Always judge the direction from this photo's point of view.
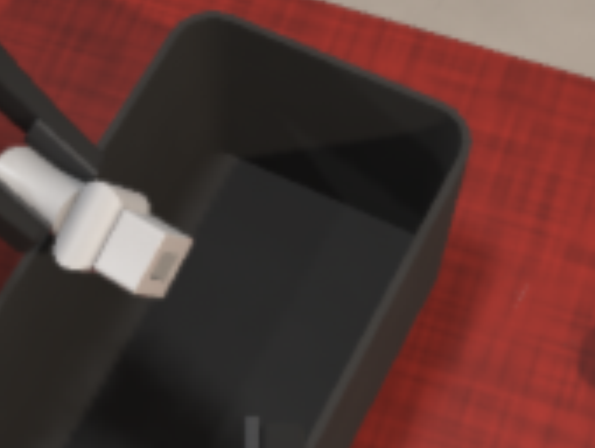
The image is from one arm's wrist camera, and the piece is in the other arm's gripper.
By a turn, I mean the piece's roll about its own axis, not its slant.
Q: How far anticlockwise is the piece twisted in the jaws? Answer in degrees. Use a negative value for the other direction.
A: 31
